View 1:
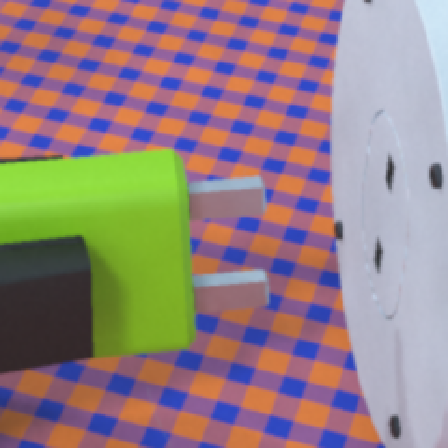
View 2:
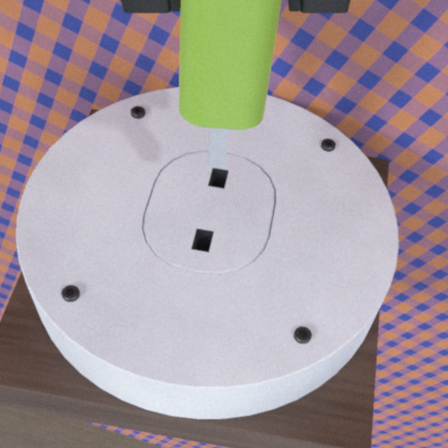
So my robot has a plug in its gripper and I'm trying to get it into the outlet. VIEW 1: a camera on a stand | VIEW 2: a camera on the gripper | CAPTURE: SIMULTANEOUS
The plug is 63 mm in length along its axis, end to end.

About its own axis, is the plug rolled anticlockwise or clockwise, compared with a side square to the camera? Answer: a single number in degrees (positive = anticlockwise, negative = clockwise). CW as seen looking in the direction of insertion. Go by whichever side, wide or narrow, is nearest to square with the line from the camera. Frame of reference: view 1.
-34
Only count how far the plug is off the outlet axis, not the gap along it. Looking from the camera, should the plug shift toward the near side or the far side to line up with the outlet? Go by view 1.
Near side
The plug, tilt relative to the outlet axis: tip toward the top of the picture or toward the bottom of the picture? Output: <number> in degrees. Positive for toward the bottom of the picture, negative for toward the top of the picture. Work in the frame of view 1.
-2
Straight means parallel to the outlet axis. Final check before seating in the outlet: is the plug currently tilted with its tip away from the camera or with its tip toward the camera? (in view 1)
It is tilted with its tip 4° toward the camera.
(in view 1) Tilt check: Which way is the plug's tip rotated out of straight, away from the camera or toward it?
The tip is rotated 4° toward the camera.
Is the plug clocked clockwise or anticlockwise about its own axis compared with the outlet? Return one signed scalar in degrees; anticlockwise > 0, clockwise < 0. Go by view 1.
9
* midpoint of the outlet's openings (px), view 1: [384, 215]
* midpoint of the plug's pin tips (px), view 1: [266, 242]
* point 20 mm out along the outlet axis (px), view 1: [284, 220]
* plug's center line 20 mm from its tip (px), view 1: [165, 251]
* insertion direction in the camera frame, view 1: [0.99, -0.04, 0.12]
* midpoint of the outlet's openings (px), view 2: [210, 208]
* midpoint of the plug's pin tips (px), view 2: [217, 128]
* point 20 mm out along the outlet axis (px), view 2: [212, 155]
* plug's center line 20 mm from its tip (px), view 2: [223, 55]
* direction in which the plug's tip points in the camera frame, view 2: [-0.10, 0.57, 0.81]
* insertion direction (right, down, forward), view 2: [-0.07, 0.52, 0.85]
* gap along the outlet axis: 23 mm
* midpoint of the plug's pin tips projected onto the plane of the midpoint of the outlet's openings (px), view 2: [214, 193]
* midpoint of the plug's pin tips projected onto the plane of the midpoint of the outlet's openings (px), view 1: [381, 235]
